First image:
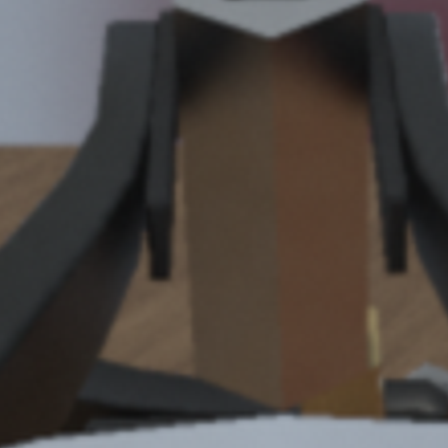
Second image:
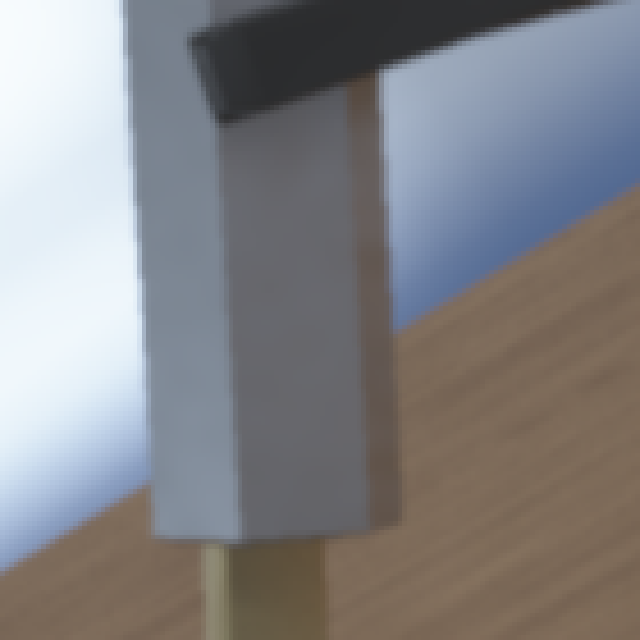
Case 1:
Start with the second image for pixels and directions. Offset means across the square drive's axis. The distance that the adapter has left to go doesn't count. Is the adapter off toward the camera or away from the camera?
toward the camera

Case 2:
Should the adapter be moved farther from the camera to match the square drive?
Yes

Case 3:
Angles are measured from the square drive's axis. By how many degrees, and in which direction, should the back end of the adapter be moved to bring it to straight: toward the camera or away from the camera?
3°, toward the camera

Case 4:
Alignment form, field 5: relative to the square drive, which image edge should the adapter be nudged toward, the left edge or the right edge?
Left edge

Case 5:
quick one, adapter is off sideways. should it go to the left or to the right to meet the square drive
to the left

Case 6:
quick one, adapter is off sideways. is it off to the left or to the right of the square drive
to the right
